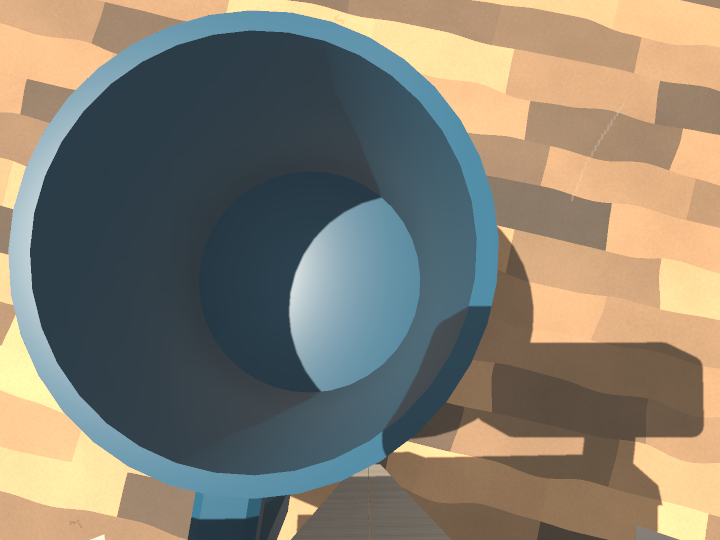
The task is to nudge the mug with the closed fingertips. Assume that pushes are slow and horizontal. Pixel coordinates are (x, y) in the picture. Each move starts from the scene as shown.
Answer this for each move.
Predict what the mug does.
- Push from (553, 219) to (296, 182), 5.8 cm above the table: It slides, and turns counterclockwise by about 25° (seen from above).
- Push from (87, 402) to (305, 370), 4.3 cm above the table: It slides, and turns counterclockwise by about 40° (seen from above).
